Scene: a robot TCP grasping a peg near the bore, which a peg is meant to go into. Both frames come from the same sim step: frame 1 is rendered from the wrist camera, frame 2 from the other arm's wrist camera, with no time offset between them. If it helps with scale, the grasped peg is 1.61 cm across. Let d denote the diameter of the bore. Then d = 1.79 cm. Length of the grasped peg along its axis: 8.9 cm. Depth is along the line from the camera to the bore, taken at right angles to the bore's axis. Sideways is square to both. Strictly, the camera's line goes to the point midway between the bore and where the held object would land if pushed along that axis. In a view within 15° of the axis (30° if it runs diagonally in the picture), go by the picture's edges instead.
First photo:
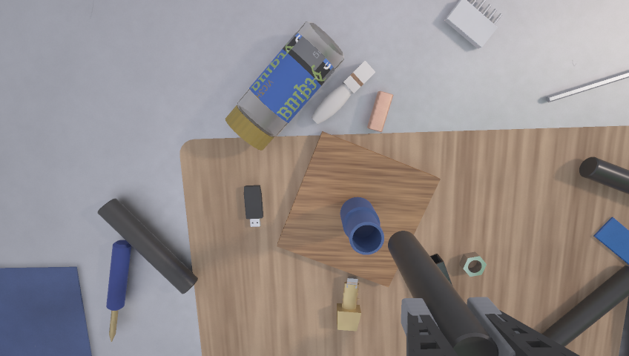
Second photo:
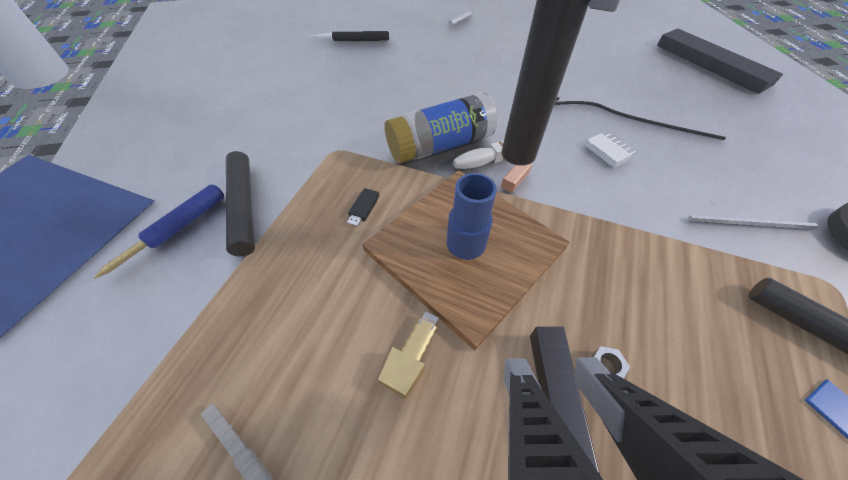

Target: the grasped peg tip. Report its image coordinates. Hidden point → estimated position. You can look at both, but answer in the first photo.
(402,244)
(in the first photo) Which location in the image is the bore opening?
(366,238)
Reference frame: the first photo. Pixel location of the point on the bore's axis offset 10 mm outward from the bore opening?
(369,245)
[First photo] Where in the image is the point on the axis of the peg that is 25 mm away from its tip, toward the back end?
(414,264)
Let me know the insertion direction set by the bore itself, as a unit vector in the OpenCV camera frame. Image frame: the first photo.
[0.00, -0.21, 0.98]
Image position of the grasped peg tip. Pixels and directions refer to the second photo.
(518,154)
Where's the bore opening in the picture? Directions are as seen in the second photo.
(476,186)
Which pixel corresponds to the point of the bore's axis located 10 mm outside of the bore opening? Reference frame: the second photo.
(478,172)
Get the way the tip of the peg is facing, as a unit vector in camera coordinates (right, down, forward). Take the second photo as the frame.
[0.00, 0.58, 0.82]
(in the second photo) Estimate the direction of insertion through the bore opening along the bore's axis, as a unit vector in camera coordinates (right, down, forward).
[0.00, 0.58, 0.82]
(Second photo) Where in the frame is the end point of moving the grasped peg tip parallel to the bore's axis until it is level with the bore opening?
(508,188)
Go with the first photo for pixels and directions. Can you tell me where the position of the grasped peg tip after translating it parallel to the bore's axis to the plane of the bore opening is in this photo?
(393,229)
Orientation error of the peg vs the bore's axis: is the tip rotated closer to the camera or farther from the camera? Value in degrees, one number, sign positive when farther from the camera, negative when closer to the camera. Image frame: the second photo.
0
